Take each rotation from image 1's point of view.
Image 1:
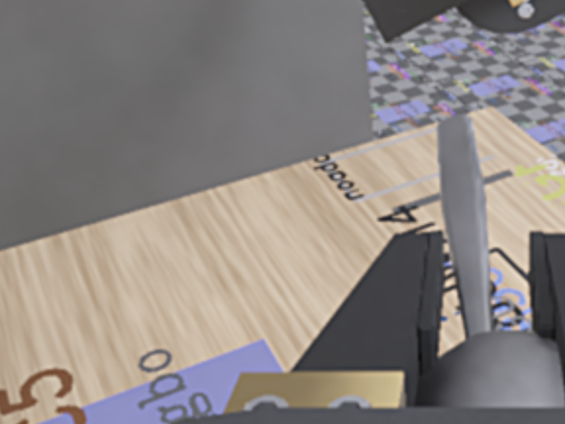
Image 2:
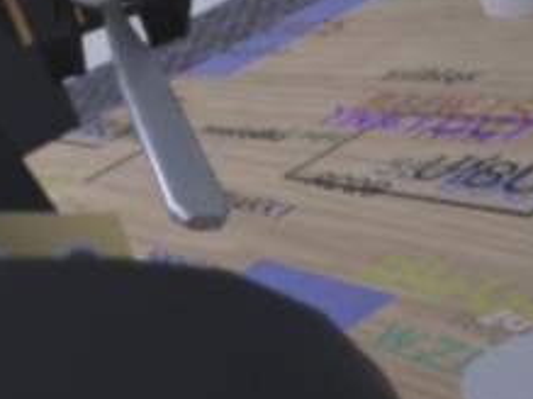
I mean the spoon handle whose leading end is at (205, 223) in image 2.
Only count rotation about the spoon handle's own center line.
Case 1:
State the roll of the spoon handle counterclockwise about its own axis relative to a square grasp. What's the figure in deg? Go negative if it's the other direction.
19.5

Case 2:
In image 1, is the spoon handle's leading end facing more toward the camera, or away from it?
Away

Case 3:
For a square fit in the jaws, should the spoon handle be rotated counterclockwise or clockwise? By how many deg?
Clockwise, 19.5°
